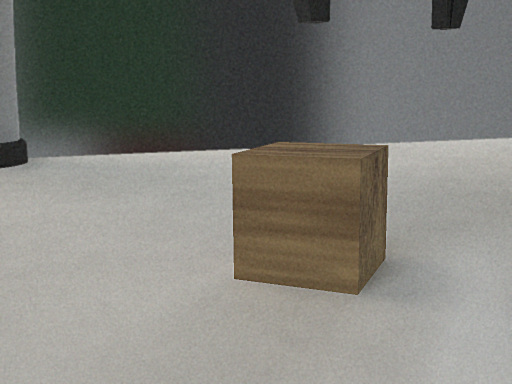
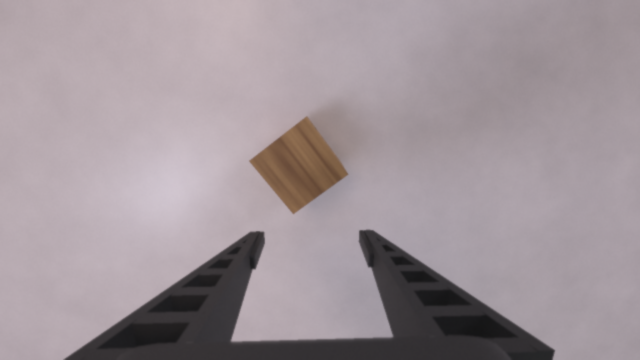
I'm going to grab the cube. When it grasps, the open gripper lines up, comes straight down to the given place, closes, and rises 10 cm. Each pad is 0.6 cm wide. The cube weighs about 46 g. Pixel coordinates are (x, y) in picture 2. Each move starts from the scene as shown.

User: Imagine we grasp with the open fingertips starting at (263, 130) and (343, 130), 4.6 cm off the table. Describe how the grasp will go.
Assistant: The fingers miss it, and close on air.

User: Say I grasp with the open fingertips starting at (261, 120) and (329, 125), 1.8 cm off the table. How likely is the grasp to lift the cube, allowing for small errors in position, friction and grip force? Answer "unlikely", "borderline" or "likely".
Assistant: unlikely
